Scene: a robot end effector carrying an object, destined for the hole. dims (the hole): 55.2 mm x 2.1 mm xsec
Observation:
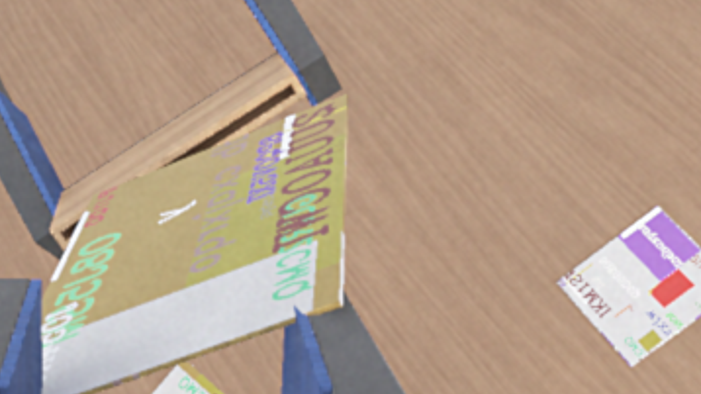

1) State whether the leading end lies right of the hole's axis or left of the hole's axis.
Right

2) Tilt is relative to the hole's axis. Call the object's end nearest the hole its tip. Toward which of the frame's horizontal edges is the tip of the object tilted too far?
Toward the top edge

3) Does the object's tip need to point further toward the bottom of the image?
Yes

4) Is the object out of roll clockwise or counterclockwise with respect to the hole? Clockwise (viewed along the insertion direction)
Clockwise

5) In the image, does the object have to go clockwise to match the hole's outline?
No.

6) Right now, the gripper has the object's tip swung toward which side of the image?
Right

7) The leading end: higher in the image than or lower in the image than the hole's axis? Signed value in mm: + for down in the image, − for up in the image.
-4.8

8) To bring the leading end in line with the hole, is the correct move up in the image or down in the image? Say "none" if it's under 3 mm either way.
Down

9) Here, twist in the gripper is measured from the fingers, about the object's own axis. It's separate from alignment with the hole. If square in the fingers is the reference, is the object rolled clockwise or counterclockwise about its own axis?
Counterclockwise

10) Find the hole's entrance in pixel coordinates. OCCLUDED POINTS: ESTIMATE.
(176, 163)

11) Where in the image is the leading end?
(217, 147)

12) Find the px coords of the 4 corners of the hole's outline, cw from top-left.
(61, 232), (289, 84), (295, 93), (67, 240)

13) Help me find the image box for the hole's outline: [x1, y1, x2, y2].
[61, 84, 295, 240]

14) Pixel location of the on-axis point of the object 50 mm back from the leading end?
(185, 257)

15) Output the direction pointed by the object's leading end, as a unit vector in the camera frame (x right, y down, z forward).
[0.11, -0.41, 0.90]

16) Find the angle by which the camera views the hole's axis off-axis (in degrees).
11°

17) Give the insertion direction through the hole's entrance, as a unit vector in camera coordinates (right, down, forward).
[-0.03, -0.26, 0.97]

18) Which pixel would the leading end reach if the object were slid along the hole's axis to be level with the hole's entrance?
(215, 139)
